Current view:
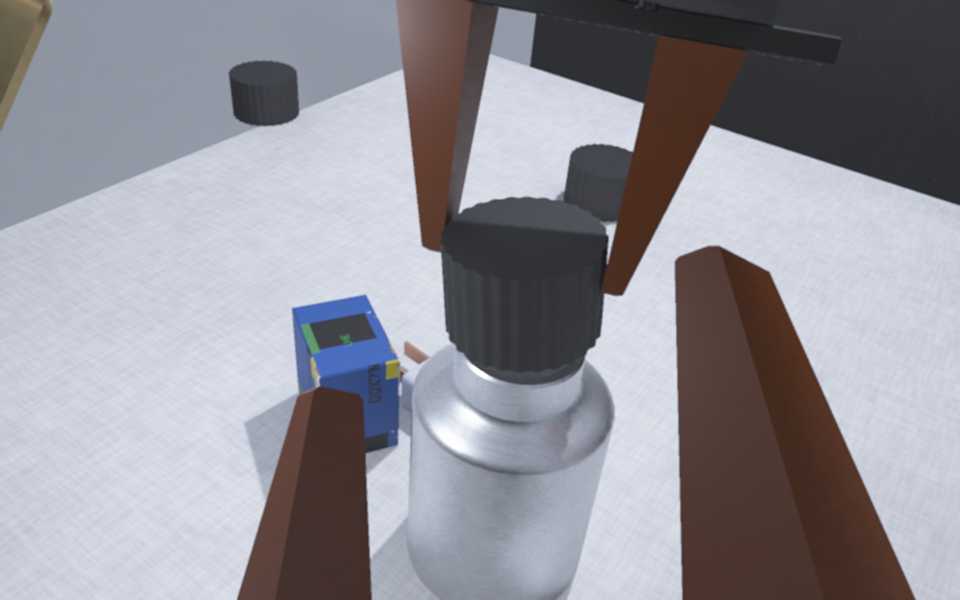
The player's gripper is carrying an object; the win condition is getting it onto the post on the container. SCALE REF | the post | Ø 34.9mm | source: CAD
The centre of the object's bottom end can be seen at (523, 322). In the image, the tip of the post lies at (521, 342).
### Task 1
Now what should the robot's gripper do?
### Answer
Swing the object's top 6° to the right, pivoting on its bottom. Shift the object 1.0 mm nearer to the camera. Then guide it straight on.
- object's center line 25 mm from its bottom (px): (524, 241)
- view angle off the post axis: 51°
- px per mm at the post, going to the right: 3.7
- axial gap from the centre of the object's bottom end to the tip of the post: 5.9 mm
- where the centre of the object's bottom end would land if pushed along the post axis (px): (520, 339)
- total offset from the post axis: 1.0 mm
